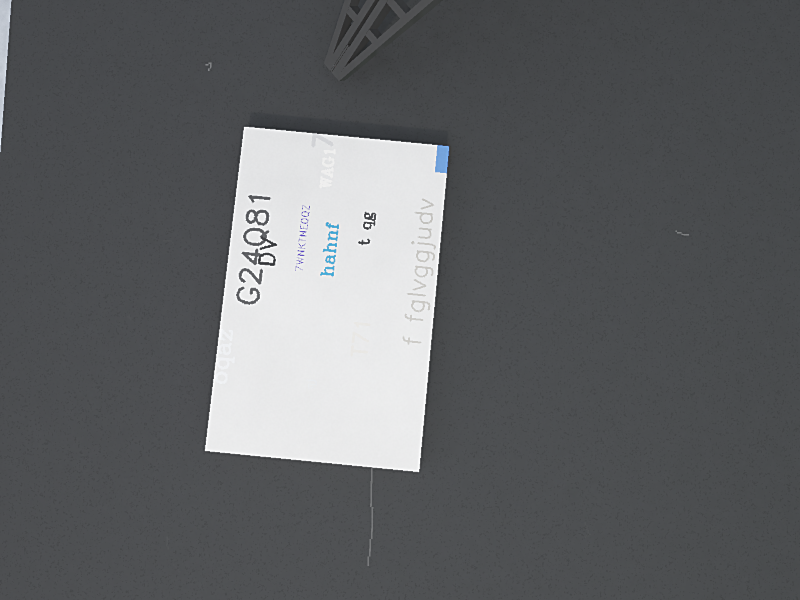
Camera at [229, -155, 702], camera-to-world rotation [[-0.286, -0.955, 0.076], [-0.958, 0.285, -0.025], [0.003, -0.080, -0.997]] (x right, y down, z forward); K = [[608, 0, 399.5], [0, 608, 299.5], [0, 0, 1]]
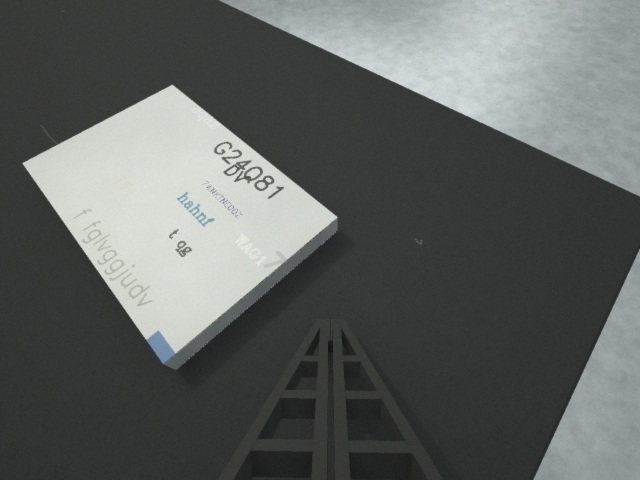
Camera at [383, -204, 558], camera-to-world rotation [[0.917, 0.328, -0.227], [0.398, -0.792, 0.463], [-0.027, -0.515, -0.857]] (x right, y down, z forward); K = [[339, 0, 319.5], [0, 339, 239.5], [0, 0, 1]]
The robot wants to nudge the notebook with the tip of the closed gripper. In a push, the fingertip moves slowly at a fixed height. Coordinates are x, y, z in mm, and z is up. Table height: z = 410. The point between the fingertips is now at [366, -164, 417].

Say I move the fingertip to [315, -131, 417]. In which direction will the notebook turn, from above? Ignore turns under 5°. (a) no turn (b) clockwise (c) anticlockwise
c

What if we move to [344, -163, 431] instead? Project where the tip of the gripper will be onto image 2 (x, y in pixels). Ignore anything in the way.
[280, 289]

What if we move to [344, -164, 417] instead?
[283, 305]
